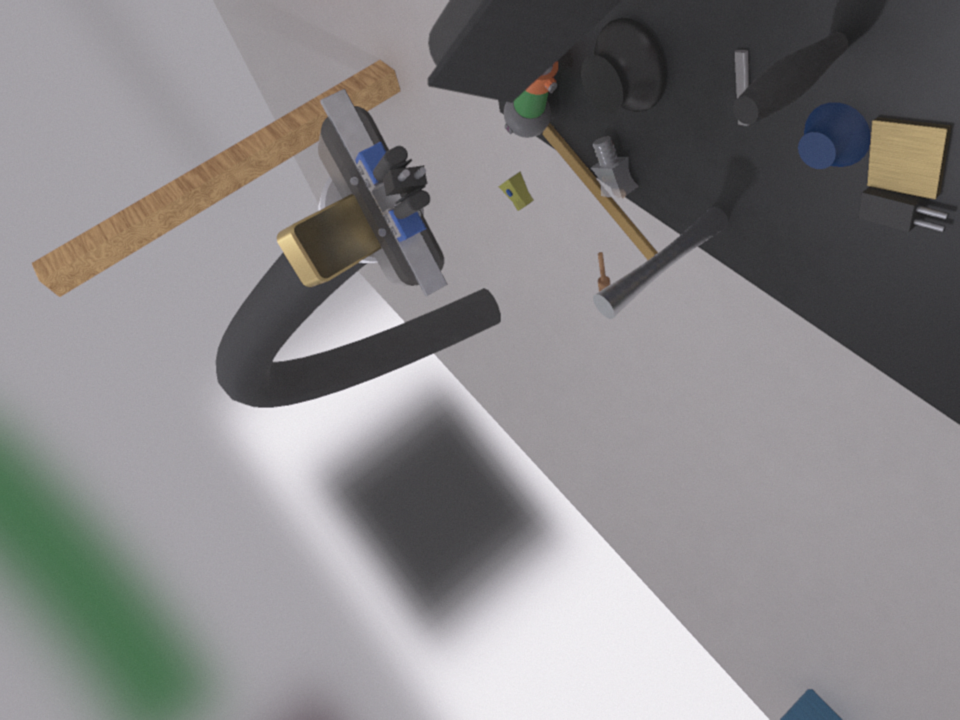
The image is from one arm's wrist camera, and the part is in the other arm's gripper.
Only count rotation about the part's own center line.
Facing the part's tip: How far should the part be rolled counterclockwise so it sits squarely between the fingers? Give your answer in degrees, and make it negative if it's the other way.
+18
